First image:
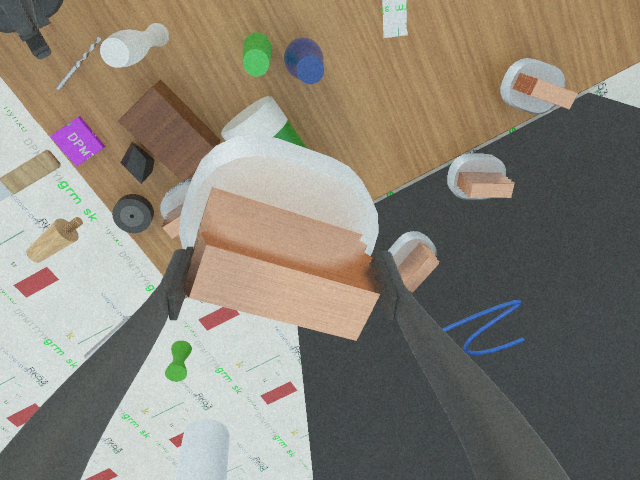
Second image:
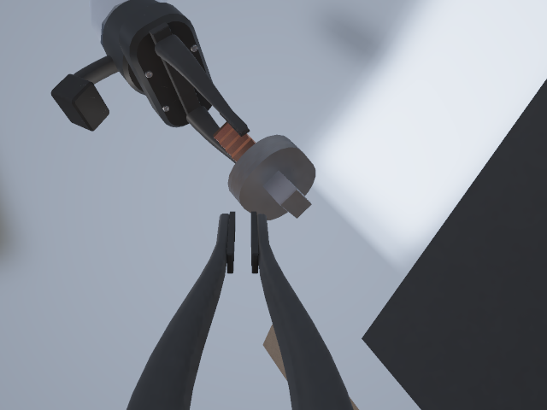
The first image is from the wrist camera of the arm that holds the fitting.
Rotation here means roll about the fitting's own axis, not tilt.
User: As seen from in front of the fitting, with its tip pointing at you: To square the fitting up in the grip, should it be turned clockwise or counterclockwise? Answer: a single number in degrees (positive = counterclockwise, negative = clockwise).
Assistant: -19

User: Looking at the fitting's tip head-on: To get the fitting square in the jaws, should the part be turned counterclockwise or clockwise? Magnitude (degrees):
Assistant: clockwise, 19 degrees

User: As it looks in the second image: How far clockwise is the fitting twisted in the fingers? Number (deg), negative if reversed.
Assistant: -19

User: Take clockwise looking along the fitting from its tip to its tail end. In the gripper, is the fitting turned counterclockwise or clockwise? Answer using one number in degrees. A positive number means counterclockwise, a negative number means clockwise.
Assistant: +19
